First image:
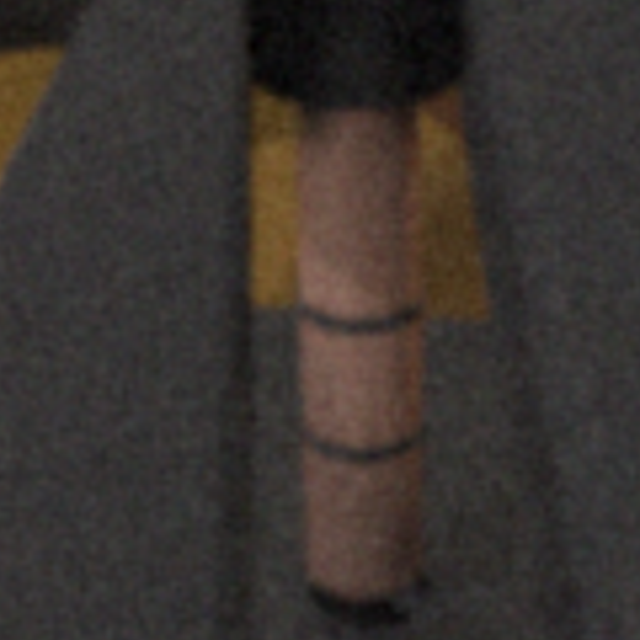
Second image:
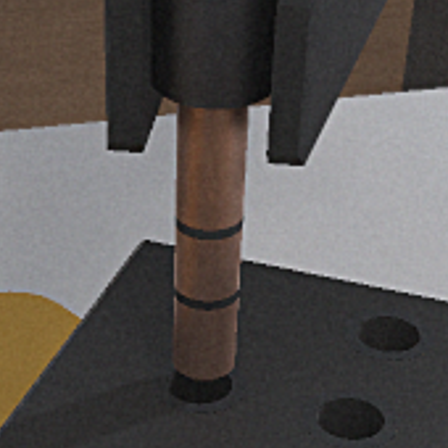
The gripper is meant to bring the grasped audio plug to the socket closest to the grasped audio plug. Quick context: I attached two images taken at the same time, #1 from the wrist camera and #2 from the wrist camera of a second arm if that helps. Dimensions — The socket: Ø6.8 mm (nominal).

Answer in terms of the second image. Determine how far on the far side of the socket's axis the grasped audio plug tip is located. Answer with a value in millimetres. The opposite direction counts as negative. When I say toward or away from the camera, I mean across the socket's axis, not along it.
+0.7
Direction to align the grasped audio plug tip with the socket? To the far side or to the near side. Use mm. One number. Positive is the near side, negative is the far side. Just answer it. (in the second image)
+0.7
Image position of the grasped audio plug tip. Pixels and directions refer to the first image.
[366, 578]
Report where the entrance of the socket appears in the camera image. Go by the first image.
[371, 592]
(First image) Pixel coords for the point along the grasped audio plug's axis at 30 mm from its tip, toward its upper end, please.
[357, 67]
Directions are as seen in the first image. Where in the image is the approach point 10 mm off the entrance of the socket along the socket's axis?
[368, 431]
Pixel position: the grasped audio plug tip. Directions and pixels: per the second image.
[203, 368]
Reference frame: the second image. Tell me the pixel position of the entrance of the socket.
[199, 384]
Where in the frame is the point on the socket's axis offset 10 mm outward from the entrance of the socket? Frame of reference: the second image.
[202, 300]
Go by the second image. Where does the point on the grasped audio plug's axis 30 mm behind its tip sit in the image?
[214, 81]
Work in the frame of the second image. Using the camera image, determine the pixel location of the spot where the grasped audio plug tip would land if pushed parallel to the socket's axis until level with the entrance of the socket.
[203, 380]
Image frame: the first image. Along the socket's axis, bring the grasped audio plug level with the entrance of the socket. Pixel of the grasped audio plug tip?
[366, 600]
